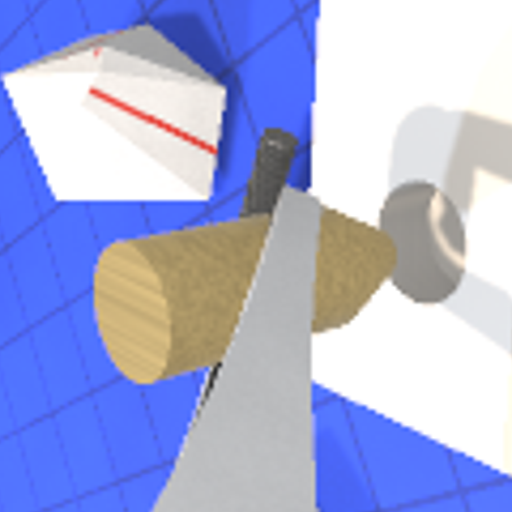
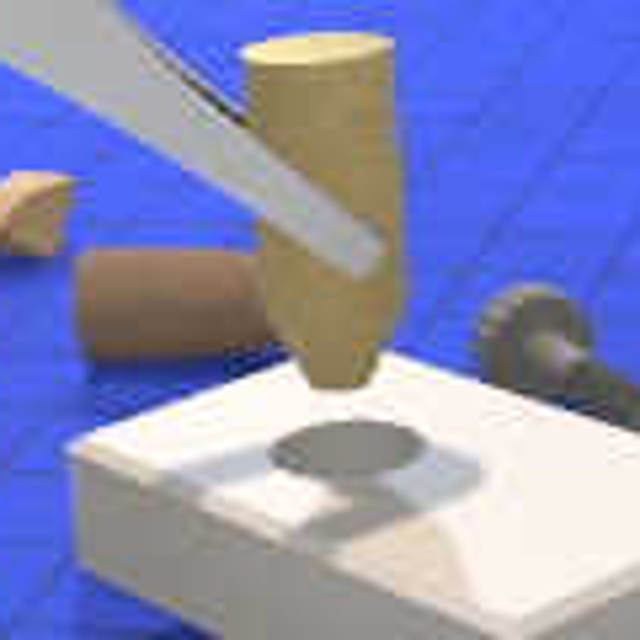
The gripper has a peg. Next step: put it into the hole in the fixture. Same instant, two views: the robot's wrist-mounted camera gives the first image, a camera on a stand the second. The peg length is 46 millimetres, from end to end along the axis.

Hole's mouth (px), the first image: [420, 242]
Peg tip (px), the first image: [380, 253]
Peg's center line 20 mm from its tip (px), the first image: [283, 276]
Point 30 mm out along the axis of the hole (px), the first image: [283, 271]
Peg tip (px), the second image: [340, 383]
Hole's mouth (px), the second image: [347, 448]
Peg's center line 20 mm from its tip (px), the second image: [330, 241]
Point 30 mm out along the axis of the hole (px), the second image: [332, 241]
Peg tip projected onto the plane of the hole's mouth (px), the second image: [345, 448]
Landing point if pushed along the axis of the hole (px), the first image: [420, 244]
